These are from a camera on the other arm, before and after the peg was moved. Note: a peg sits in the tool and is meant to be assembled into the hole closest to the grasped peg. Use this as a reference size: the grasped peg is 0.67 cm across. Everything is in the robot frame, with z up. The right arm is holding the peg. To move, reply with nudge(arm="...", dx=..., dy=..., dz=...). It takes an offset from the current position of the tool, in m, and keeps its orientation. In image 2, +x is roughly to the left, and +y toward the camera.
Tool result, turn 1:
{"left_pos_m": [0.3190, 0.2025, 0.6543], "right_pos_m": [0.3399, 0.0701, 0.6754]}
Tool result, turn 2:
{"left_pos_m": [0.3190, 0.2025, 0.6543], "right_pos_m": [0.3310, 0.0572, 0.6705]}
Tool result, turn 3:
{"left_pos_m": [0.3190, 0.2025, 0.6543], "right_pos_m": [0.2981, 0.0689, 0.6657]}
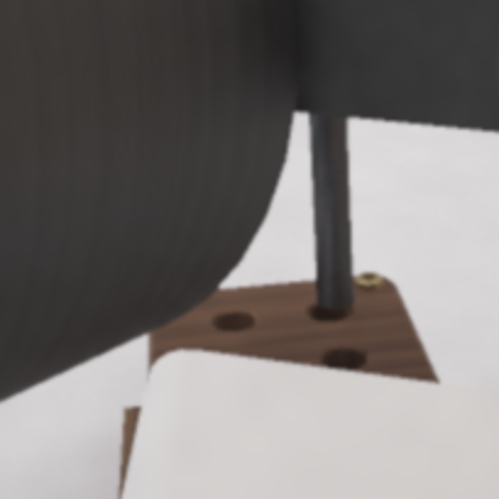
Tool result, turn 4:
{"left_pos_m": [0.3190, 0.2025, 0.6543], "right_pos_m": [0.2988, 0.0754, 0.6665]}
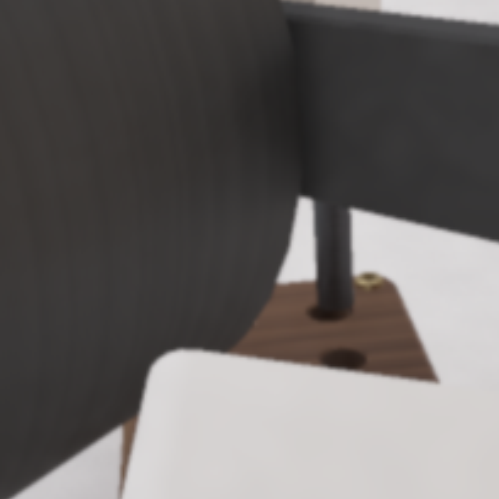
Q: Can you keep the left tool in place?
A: nudge(arm="left", dx=0.0000, dy=0.0000, dz=0.0000)
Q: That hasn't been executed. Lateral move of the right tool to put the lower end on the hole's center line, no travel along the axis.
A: nudge(arm="right", dx=0.0011, dy=-0.0009, dz=0.0000)
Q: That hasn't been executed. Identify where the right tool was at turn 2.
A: [0.3310, 0.0572, 0.6705]
